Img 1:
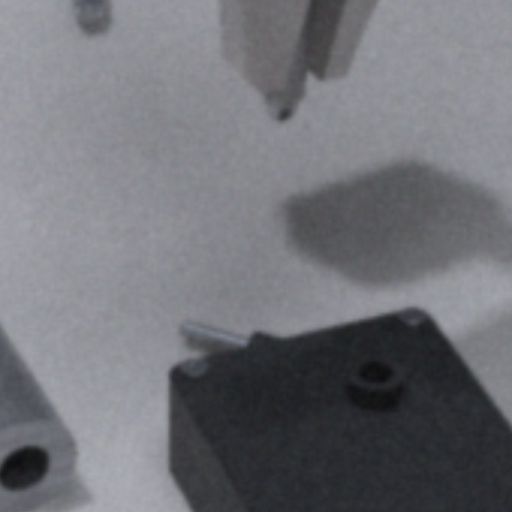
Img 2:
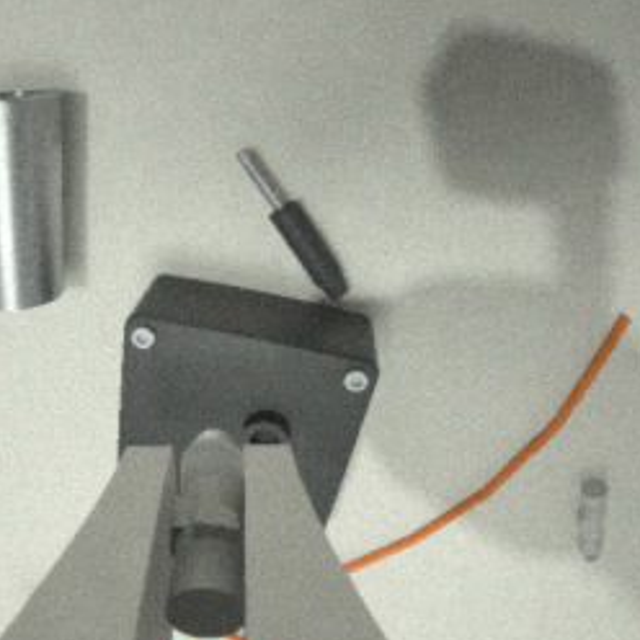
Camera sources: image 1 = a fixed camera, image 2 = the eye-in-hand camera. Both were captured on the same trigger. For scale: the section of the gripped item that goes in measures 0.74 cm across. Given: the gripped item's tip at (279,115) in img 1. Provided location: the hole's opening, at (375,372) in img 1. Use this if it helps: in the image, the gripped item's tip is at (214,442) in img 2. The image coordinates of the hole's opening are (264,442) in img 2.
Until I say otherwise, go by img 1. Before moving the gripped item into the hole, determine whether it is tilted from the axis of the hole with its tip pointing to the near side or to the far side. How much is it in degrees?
3° to the near side

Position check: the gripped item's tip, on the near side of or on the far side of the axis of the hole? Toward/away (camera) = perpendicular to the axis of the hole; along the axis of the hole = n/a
far side

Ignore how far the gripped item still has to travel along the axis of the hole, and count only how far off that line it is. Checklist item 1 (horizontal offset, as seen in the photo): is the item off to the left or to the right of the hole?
Left

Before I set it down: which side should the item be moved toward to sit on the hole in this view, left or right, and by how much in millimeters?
Right, 22.5 millimeters
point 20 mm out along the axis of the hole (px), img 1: (379,298)
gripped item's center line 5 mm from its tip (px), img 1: (282,95)
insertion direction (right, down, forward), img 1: [0.00, 0.85, 0.53]
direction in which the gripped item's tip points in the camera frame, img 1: [-0.11, 0.87, 0.48]
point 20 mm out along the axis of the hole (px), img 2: (256,494)
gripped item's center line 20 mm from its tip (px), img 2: (210,532)
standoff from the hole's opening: 48.1 mm
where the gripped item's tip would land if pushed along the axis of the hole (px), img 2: (248,316)
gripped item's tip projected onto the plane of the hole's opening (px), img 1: (275,294)

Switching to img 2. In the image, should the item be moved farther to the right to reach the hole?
Yes

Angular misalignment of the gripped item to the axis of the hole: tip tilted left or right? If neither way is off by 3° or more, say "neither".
left

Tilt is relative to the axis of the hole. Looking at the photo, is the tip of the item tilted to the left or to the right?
To the left.
